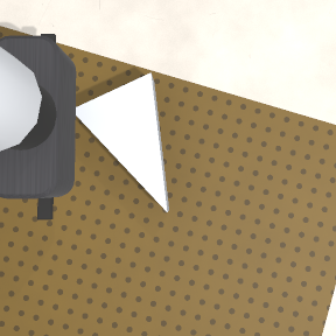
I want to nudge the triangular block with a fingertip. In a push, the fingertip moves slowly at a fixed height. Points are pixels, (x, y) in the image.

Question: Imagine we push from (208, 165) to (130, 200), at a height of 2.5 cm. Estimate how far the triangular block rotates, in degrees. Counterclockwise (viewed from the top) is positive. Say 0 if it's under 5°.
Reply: -36
